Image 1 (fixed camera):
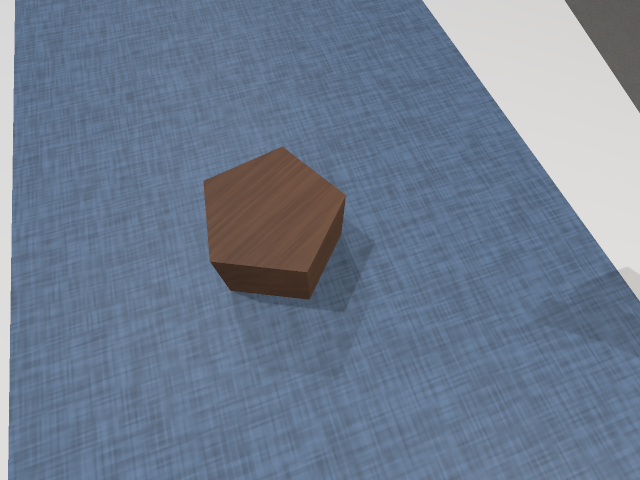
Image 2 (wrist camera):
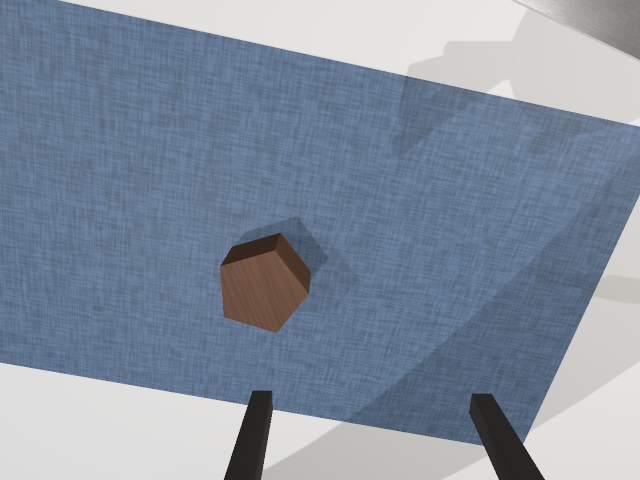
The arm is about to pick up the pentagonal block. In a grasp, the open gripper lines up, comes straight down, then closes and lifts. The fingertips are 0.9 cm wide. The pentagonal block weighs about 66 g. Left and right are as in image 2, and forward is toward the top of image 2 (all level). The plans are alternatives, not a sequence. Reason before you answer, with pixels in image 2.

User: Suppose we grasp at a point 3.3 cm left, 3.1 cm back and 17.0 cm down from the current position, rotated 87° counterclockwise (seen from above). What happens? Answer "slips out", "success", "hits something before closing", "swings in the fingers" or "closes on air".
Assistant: Open fingertips: [303, 322] and [307, 237]
Their height above the table: 1.2 cm
Way in: clear.
The fingers overlap it by 2.7 cm from their tips.
They meet a corner or a slope.
That's too steep for friction to hold.
Answer: slips out

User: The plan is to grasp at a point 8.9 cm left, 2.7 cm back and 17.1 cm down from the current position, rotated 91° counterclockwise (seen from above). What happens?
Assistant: Open fingertips: [230, 231] and [237, 317]
Their height above the table: 1.1 cm
Way in: clear.
The fingers overlap it by 2.8 cm from their tips.
Width at the pads: 4.4 cm
Once gripped, the pads press on it about 20° from head-on.
Weight: about 66 g
Center of mass: [264, 281], 2.6 cm horizontally from the middle of where it's gripped
The pads can hold that.
Answer: It's held firmly, and lifts cleanly.

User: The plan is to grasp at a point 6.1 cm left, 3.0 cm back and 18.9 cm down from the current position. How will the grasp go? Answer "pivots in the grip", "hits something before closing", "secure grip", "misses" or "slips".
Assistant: Open fingertips: [228, 270] and [317, 271]
Their height above the table: -0.7 cm
Way in: a finger hits the table at [316, 279].
Answer: hits something before closing

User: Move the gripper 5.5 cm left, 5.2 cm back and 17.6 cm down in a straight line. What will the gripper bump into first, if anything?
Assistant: Path of the gripper's tip: [371, 402] to [278, 302]
Height above the table: 18.2 cm to 0.6 cm
After 15.6 cm, a finger hits the pentagonal block at [236, 306].
Answer: The pentagonal block

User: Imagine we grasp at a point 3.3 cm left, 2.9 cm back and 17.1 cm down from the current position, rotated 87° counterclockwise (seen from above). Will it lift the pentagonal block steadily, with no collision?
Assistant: Open fingertips: [303, 319] and [306, 234]
Their height above the table: 1.1 cm
Way in: clear.
The fingers overlap it by 2.9 cm from their tips.
They meet a corner or a slope.
That's too steep for friction to hold.
Answer: No

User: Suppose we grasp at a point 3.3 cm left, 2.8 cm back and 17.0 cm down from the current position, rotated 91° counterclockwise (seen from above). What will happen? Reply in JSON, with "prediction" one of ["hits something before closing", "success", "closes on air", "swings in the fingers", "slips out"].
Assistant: Open fingertips: [304, 234] and [306, 320]
Their height above the table: 1.2 cm
Way in: clear.
The fingers overlap it by 2.7 cm from their tips.
They meet a corner or a slope.
That's too steep for friction to hold.
Answer: {"prediction": "slips out"}
